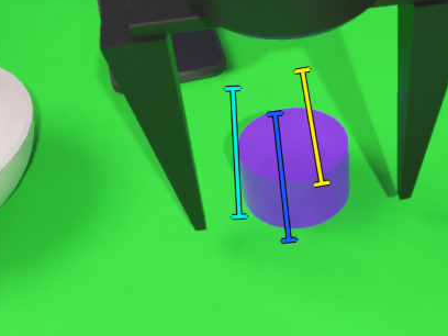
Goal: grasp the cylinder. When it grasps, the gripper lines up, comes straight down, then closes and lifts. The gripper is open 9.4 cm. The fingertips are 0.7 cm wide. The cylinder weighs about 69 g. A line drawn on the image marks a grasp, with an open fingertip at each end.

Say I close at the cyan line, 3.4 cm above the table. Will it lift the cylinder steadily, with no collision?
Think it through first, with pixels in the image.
Open fingertips: [232, 88] and [239, 216]
Way in: clear.
Between the pads: nothing. They close 0.1 cm short of it.
Answer: No.
